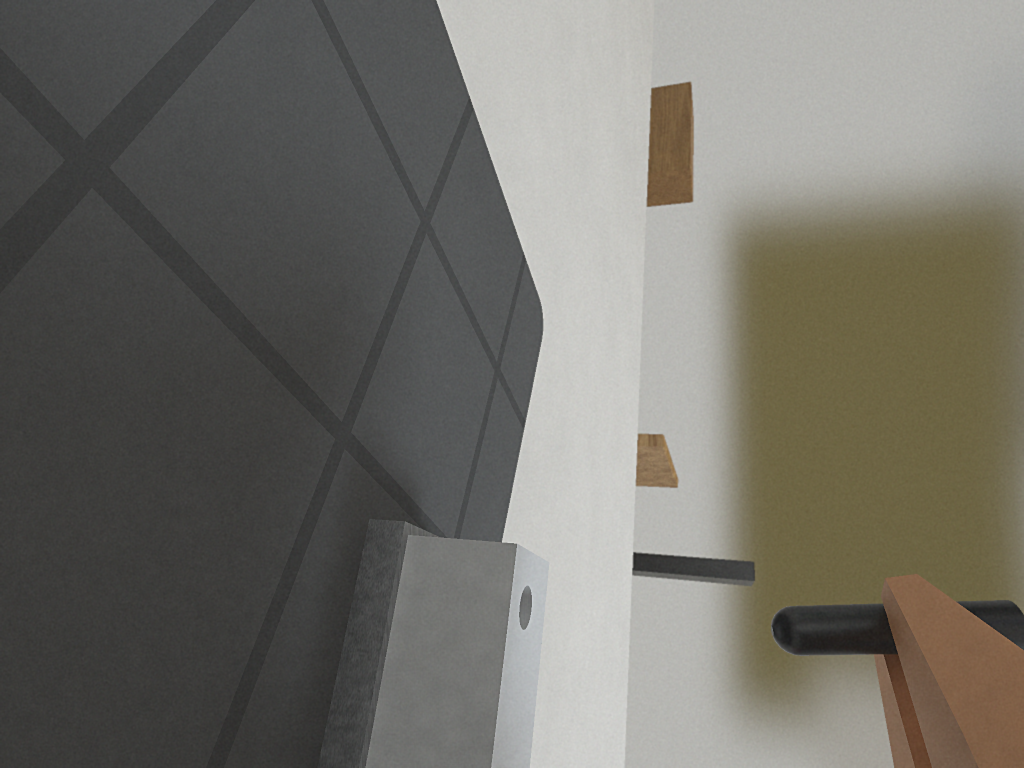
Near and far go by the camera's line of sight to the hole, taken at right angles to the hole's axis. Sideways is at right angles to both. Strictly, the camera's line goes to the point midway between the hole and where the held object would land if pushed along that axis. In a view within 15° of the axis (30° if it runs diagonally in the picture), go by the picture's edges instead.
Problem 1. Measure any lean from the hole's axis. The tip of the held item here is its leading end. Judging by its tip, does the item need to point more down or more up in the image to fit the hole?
up
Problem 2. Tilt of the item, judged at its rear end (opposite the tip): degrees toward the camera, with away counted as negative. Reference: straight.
-9°
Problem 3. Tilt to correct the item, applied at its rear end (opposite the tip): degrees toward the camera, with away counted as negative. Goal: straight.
9°
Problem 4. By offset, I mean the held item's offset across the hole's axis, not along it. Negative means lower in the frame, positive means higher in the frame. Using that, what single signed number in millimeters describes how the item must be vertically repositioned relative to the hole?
-0.7 mm
